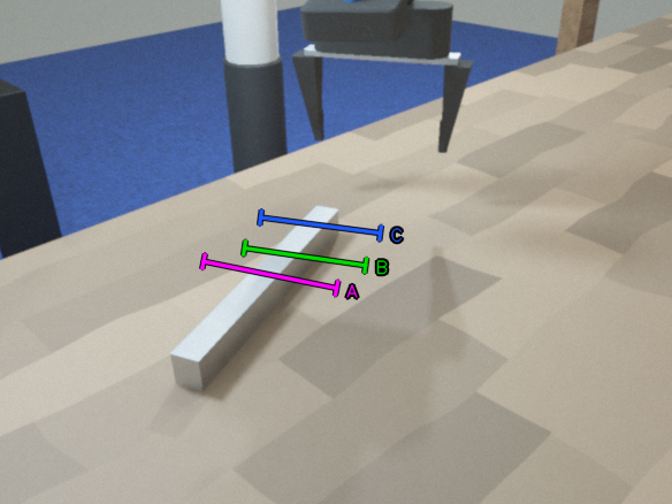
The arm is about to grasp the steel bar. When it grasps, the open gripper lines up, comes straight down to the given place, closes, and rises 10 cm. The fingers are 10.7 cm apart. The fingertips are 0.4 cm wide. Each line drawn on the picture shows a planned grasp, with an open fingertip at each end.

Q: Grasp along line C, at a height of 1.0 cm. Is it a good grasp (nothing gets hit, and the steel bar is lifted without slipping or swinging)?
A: No
